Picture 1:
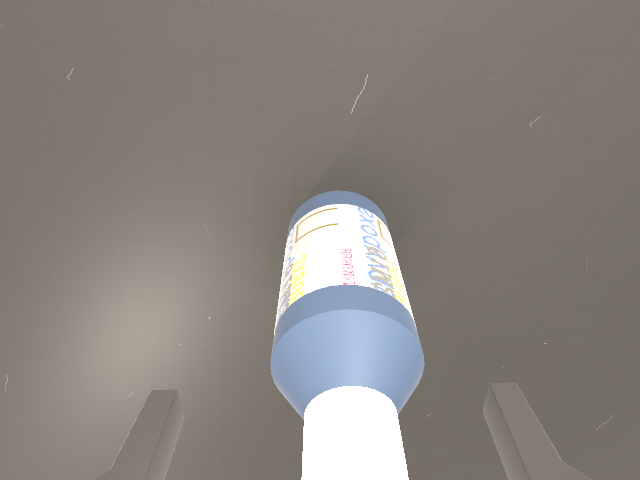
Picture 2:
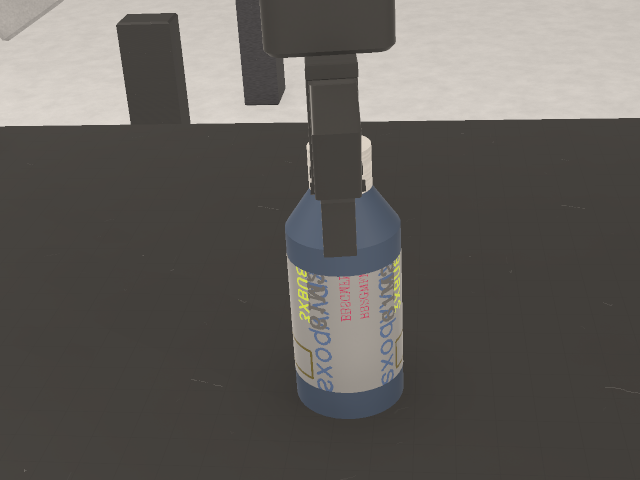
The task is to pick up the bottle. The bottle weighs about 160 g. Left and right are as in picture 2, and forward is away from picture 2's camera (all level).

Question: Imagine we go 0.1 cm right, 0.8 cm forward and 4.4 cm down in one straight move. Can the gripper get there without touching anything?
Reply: Yes
